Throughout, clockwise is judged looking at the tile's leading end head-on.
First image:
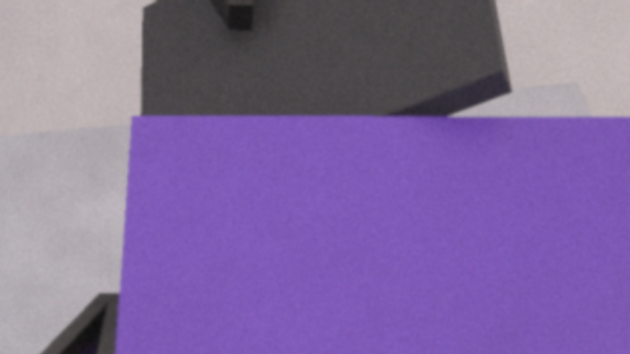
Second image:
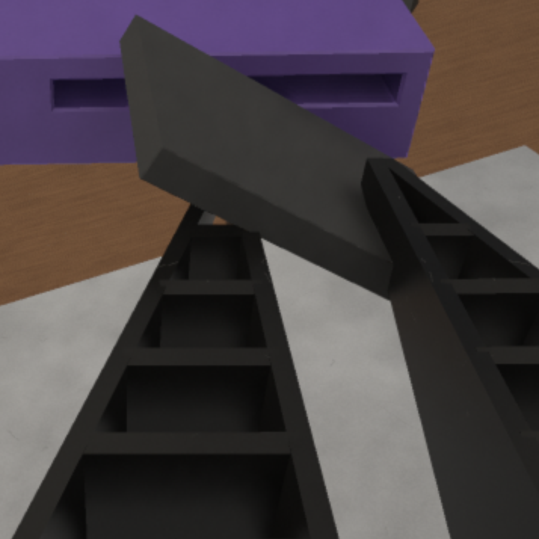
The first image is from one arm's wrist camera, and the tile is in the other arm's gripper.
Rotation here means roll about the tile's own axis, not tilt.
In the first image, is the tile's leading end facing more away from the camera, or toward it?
toward
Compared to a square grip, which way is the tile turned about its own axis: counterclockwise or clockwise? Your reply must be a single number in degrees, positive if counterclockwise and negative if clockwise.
31
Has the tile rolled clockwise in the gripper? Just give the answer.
no
